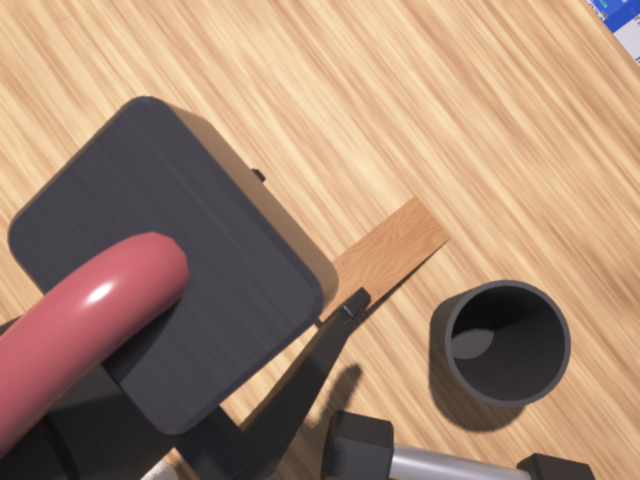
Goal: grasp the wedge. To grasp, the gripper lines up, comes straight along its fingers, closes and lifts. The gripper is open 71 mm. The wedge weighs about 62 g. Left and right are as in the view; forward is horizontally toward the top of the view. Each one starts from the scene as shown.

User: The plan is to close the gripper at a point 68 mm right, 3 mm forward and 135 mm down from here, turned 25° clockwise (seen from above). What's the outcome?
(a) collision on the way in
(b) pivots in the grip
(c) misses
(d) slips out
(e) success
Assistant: d

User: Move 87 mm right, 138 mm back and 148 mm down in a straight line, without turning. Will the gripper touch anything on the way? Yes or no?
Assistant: Yes

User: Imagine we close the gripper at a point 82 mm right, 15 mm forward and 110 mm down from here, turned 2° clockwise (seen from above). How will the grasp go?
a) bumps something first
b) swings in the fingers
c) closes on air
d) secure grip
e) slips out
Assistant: a

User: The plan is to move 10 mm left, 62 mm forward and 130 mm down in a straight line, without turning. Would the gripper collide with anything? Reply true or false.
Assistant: false
